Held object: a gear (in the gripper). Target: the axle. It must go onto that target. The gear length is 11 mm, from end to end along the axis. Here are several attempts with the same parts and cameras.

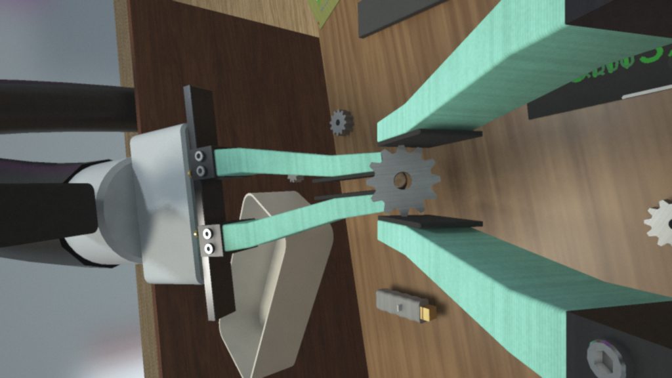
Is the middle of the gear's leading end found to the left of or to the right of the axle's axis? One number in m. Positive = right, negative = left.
+0.0009
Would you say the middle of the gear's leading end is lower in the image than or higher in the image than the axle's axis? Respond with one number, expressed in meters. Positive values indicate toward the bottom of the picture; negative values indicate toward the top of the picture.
+0.0007

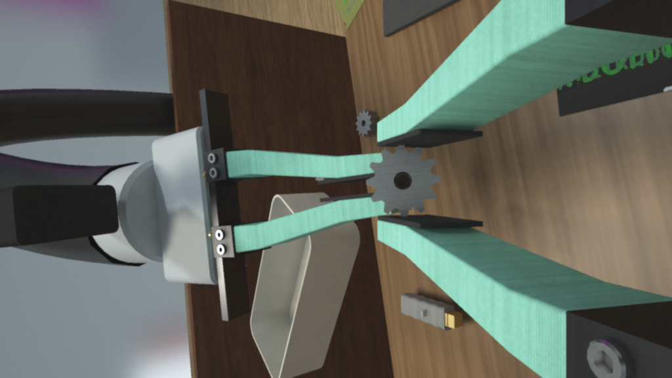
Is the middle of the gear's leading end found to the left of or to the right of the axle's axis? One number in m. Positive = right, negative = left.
0.0000
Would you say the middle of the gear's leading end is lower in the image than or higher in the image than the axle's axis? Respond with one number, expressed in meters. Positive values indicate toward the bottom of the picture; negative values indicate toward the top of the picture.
0.0000

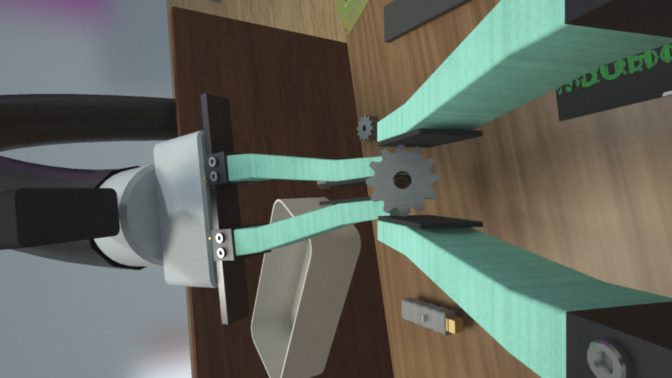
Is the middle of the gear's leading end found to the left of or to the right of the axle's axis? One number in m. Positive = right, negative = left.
+0.0006
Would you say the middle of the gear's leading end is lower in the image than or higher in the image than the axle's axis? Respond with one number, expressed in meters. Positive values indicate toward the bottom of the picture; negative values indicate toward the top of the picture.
-0.0011

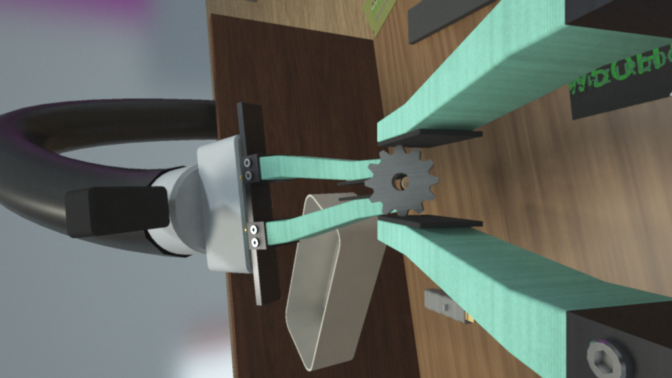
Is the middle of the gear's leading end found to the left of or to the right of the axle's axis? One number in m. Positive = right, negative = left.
0.0000
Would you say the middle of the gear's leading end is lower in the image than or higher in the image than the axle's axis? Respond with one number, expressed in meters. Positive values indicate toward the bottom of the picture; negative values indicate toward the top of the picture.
0.0000

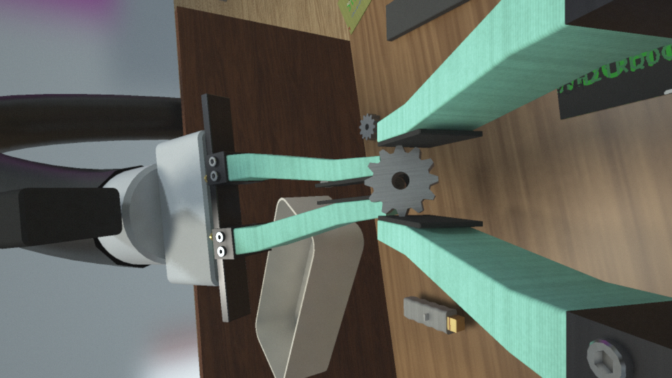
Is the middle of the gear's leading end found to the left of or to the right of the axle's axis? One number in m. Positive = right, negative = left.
+0.0026
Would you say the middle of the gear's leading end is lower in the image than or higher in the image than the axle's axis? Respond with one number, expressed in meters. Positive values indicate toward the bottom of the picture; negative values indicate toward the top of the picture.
-0.0008

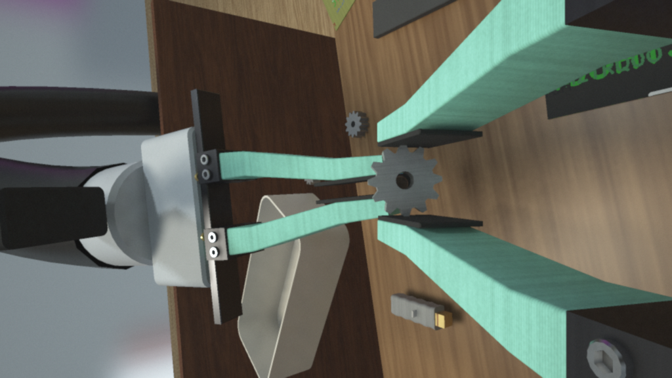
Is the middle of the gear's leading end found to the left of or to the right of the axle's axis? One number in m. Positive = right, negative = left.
+0.0007
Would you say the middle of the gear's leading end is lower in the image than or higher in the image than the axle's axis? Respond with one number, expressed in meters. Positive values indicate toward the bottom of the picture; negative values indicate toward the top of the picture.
-0.0011

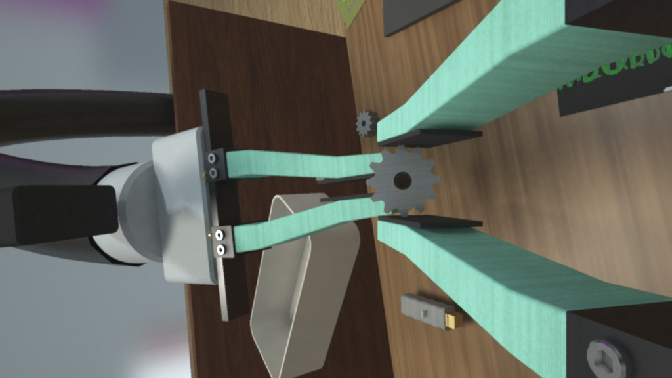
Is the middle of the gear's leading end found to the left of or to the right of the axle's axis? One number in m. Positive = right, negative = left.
-0.0001
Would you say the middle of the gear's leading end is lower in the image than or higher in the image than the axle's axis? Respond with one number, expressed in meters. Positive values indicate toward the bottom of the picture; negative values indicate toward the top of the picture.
0.0000

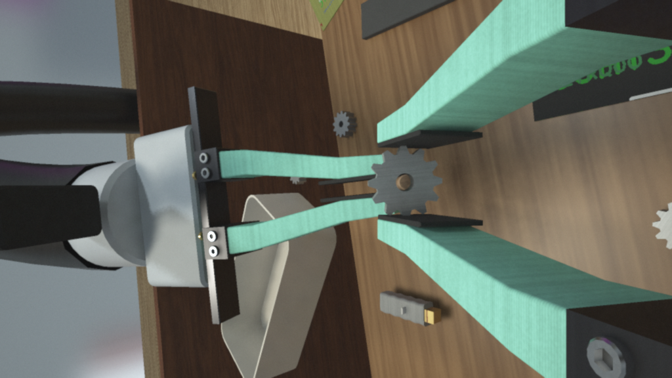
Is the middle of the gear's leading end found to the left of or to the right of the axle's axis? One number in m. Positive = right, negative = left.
-0.0023
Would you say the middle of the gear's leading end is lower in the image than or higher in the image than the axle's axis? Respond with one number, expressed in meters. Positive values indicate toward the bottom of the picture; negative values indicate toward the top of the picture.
-0.0001
